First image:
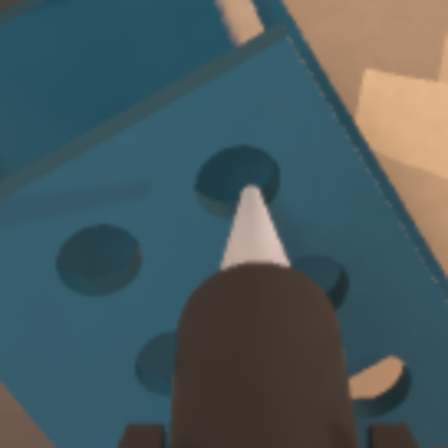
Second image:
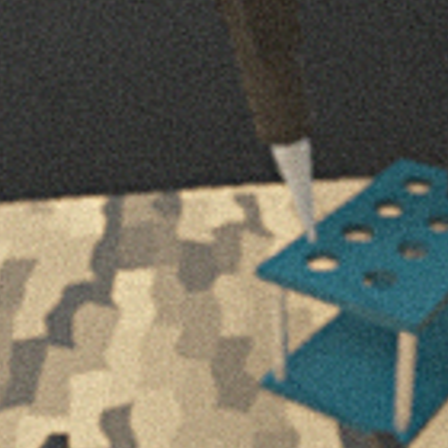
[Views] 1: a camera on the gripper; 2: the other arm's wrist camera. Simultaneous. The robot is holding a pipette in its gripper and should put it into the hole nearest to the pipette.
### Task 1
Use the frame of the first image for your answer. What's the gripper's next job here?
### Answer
Swing the pipette's rear end 6° right and 18° farther from the camera, pivoting on its leading end. Shift the pipette 1.2 mm left and 3.5 mm farther from the camera. Then guide it straight in.
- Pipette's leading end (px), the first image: [251, 193]
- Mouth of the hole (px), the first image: [238, 183]
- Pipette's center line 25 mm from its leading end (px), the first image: [254, 260]
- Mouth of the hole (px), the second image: [323, 259]
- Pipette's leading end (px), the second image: [313, 239]
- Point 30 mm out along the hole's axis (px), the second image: [322, 177]
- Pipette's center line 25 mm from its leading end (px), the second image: [300, 184]
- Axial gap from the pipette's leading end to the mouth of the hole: 8.4 mm
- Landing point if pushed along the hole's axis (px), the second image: [313, 261]
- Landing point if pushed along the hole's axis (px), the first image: [238, 160]
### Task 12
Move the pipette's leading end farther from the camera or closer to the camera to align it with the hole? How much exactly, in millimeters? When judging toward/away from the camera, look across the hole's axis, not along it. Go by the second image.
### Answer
1.7 mm farther
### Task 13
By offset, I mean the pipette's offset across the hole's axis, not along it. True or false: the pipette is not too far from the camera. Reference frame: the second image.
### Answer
True
